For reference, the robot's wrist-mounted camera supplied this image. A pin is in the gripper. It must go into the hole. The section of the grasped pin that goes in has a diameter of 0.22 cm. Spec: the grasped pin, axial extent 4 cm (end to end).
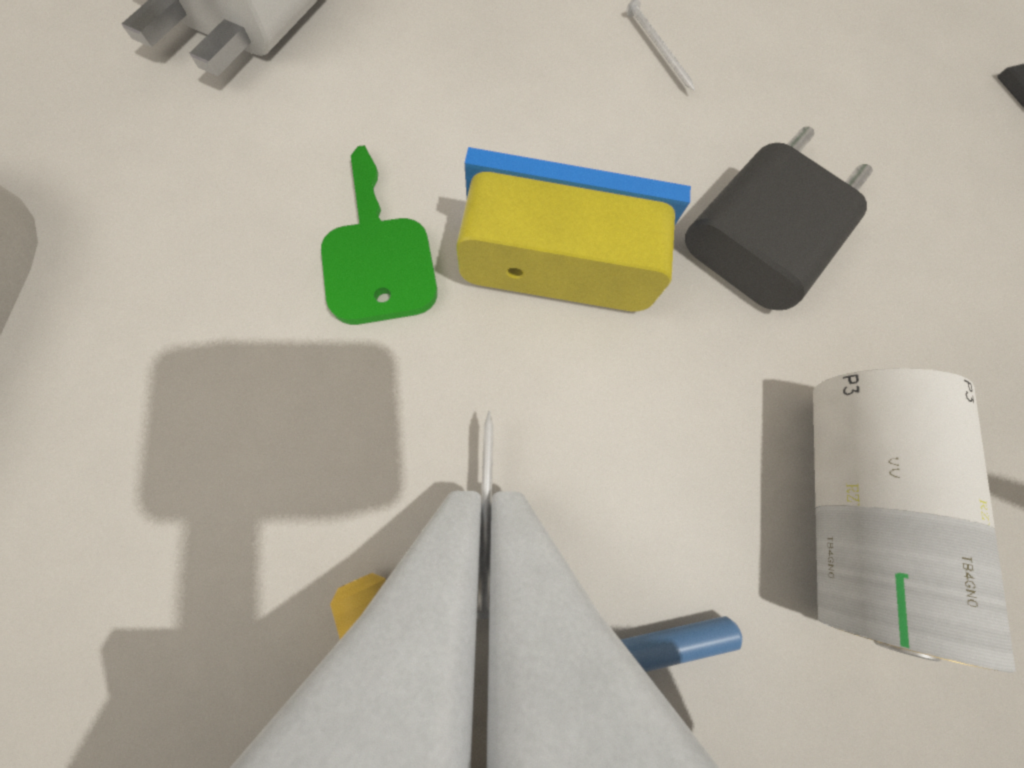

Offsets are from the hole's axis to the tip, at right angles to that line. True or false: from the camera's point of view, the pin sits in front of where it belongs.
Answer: False
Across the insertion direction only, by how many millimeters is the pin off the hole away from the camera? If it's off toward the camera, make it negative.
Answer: +2.0 mm
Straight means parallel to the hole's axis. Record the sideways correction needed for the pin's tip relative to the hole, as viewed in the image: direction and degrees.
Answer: Right, 8.3°
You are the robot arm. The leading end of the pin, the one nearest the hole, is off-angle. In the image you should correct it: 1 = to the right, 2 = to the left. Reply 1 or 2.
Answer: 1
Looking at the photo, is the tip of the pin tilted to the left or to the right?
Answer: To the left.
